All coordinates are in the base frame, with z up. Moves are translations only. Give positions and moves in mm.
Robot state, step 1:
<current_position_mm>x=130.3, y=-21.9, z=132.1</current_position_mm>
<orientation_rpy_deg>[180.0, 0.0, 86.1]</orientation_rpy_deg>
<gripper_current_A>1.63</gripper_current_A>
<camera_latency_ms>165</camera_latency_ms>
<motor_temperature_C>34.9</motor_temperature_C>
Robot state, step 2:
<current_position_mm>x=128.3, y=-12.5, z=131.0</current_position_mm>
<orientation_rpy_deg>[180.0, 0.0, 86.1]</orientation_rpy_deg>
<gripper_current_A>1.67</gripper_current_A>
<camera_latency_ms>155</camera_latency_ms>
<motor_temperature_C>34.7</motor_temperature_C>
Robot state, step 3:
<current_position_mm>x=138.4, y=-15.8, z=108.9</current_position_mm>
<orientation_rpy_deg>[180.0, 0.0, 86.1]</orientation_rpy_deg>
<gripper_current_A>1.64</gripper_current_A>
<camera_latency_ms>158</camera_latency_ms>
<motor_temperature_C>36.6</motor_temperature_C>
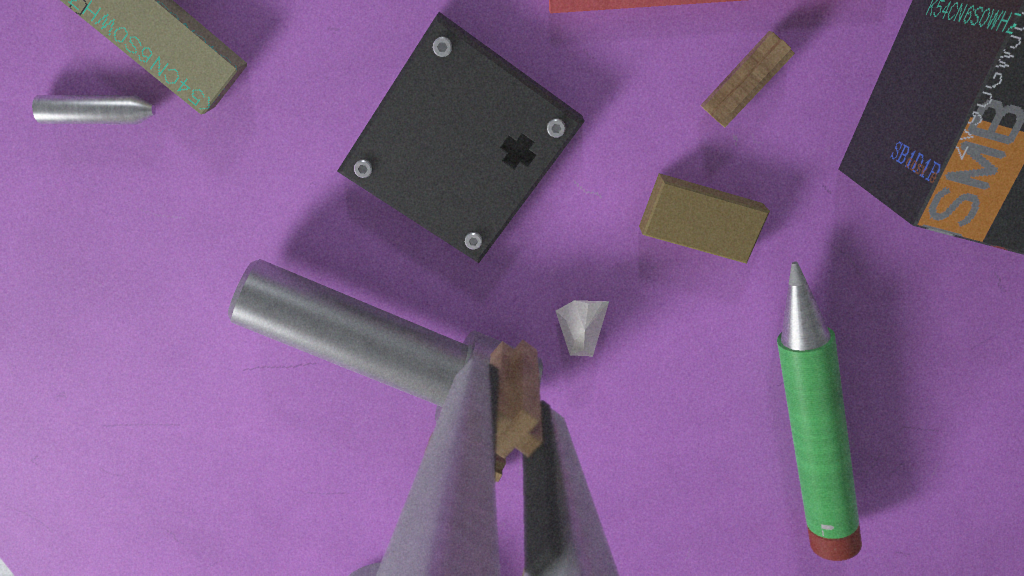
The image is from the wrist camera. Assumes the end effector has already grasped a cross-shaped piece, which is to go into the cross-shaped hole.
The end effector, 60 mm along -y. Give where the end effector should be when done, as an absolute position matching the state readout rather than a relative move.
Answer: x=138.4, y=-75.8, z=108.9

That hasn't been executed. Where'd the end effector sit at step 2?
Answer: x=128.3, y=-12.5, z=131.0
